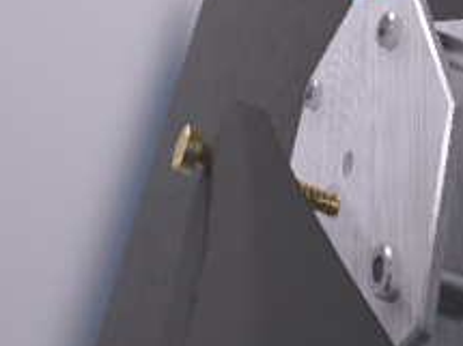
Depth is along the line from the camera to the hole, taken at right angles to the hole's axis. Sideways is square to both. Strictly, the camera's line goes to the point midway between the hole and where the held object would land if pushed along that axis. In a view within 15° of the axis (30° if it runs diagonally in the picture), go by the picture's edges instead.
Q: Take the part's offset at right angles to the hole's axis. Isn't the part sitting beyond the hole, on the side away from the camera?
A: No
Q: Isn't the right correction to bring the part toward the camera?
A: No
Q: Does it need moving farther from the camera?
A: Yes.
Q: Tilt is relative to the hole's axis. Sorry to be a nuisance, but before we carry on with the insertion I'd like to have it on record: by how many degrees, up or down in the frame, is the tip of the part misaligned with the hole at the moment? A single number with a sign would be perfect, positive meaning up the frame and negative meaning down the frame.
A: -2°
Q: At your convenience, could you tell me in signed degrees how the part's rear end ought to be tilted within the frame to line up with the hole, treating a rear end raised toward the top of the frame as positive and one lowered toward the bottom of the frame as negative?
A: -2°
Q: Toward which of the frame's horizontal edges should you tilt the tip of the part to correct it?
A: Toward the top edge
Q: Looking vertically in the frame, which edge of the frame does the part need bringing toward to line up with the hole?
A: The top edge
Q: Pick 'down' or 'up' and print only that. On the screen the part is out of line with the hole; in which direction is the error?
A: down
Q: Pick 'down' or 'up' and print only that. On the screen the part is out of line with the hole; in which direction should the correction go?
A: up
